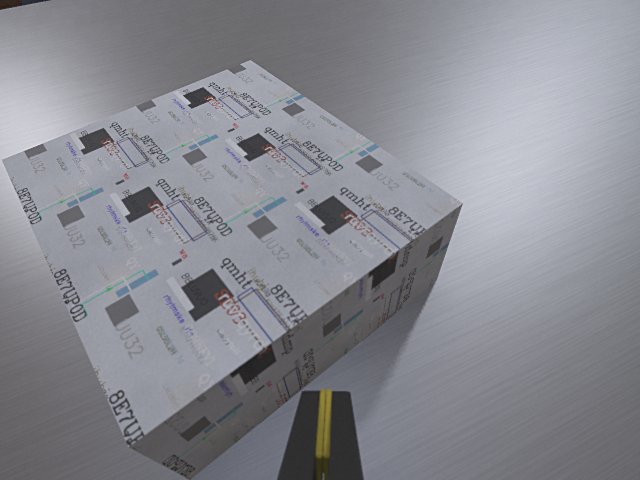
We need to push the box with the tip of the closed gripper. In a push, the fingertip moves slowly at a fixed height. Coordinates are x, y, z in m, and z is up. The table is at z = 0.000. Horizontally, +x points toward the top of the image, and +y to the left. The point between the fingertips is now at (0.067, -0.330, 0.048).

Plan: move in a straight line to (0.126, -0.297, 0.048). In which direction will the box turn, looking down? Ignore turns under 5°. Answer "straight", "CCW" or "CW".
straight

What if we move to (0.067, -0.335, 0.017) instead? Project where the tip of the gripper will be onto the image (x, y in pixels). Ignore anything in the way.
(341, 424)

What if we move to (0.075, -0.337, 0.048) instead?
(346, 375)

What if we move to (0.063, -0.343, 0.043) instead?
(365, 417)
